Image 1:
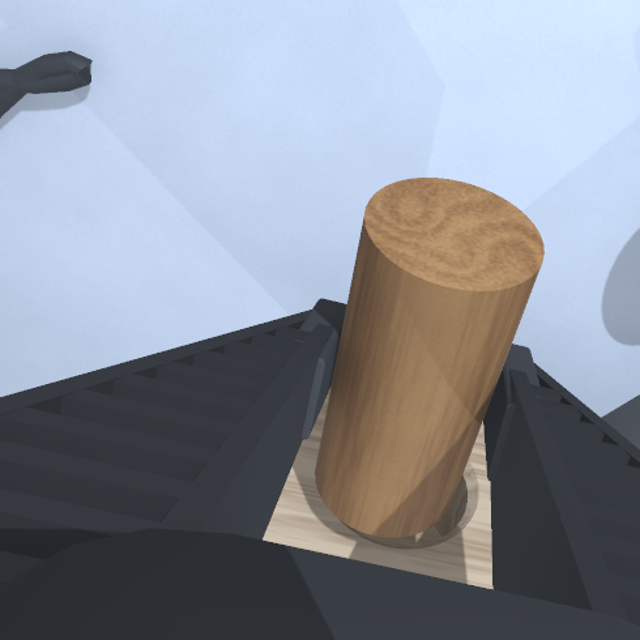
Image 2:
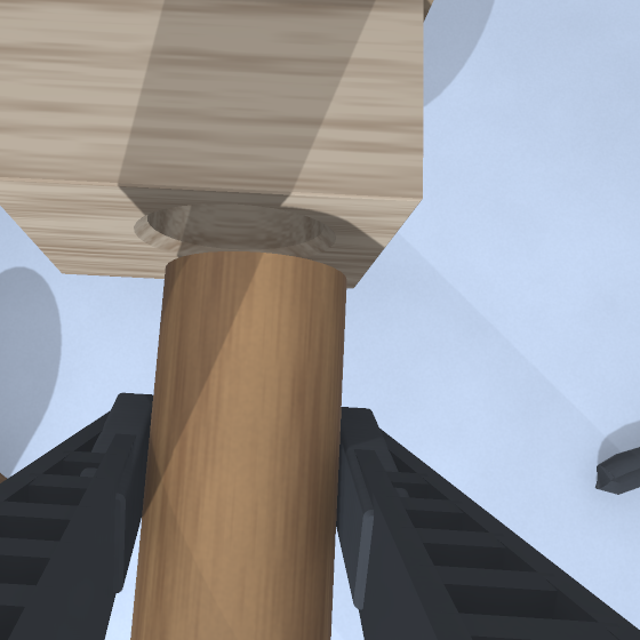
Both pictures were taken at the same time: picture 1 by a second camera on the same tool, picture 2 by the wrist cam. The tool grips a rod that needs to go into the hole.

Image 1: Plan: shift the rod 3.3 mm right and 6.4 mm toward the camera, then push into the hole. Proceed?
No. That move goes the wrong way. Move the rod 3.3 mm right and 6.4 mm away from the camera. Then guide it straight in.
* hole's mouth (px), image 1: (402, 481)
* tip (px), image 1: (386, 476)
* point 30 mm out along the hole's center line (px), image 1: (428, 381)
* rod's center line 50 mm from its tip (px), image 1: (440, 285)
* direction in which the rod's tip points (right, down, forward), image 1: [-0.24, 0.73, 0.64]
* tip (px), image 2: (255, 277)
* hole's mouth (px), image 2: (234, 237)
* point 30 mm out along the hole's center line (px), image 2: (225, 420)
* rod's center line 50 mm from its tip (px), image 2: (231, 619)
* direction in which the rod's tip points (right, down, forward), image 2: [0.07, -0.98, 0.20]
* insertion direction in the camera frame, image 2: [0.05, -0.98, 0.19]
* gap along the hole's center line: 8.1 mm
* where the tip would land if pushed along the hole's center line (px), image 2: (257, 226)
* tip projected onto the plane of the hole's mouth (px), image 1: (380, 501)

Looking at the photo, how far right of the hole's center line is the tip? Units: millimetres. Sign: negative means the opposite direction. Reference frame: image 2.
3.6

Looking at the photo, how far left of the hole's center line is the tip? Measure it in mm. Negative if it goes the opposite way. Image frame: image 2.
-3.6
